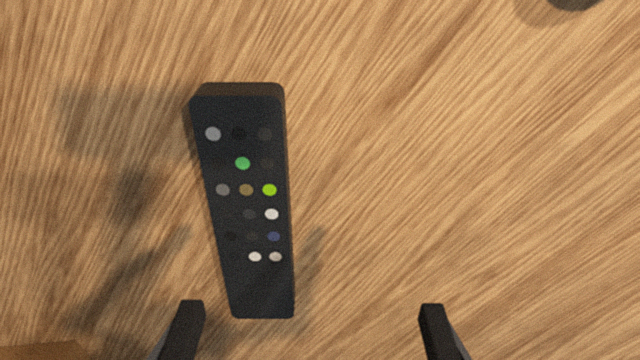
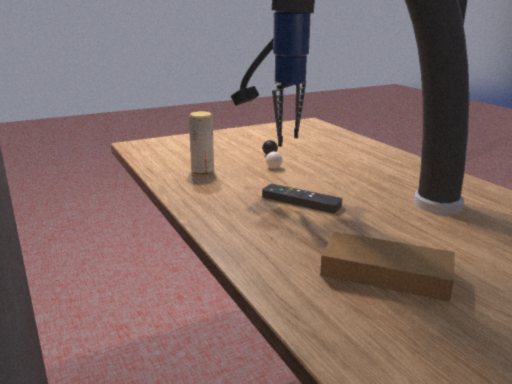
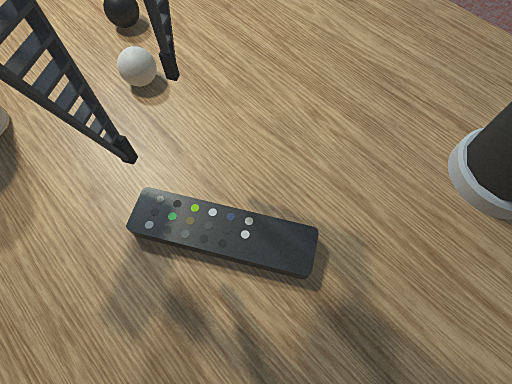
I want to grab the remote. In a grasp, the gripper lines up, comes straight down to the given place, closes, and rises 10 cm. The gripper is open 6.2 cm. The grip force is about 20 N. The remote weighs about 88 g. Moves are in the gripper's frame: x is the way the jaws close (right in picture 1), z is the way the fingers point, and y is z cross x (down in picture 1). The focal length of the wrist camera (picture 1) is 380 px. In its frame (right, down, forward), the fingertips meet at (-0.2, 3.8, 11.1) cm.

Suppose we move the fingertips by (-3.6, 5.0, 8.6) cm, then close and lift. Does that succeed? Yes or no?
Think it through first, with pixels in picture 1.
Open fingertips: (192, 233) and (305, 235)
Their height above the table: 1.9 cm
Way in: clear.
Between the pads: nothing. They close 0.2 cm short of it.
Answer: No
